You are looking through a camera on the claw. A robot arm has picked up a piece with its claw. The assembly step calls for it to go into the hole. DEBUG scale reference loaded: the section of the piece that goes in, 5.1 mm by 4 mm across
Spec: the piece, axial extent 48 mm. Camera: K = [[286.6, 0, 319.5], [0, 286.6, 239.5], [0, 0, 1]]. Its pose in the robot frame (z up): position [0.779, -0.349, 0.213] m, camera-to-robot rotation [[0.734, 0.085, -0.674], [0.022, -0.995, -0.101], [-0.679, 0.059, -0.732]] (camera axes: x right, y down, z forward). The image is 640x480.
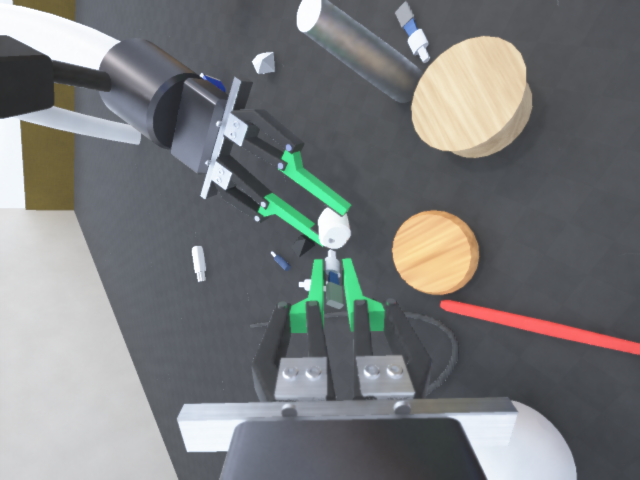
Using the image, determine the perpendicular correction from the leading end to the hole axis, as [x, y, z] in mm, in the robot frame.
[2.5, 6.0, 2.9]
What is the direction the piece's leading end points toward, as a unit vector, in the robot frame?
[-0.59, 0.53, -0.61]
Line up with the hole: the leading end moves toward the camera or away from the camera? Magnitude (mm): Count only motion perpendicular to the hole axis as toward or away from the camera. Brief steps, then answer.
Leading end at [331, 251], hole at [331, 240]
Gap along the axis ≈ 4.4 mm
Pushed straight in, it lands at [331, 248]
Its miss has a component of 7.4 px away from the camera
Scale that way ≈ 1.05 px/mm
Offset = 7.4 / 1.05 = 7.0 mm
=> Toward, 7.0 mm
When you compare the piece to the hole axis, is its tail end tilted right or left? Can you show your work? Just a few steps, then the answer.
Leading end at [331, 251]
30 mm back along its center line: [333, 281]
If it were straight, that would be at [335, 282]
The difference has a component of 1.8 px left
At about 1.55 px/mm, that's 1.8 / 1.55 = 1.2 mm
Its tail end leans asin(1.2 / 30) = 2° that way, so its leading end points right
=> Left
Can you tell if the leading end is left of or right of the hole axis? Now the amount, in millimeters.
Left, 0.8 mm
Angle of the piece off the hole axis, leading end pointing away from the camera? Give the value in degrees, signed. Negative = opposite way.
1
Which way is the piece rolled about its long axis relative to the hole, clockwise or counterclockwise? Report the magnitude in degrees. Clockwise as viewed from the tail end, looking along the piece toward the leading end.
Unclear from this view: somewhere between 36° clockwise and 7° counterclockwise. A closer look or another angle would help.
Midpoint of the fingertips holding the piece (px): [332, 266]
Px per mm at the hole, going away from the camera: 1.1
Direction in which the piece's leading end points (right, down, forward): [0.00, -0.61, 0.79]
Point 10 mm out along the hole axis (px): [332, 249]
